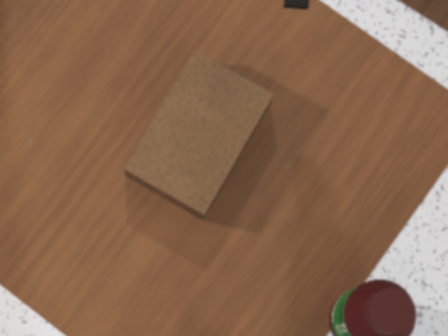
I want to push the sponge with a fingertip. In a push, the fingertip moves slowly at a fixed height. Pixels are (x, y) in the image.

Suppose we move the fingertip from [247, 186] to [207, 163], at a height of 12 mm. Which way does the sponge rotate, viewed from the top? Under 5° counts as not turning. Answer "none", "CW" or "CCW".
CW
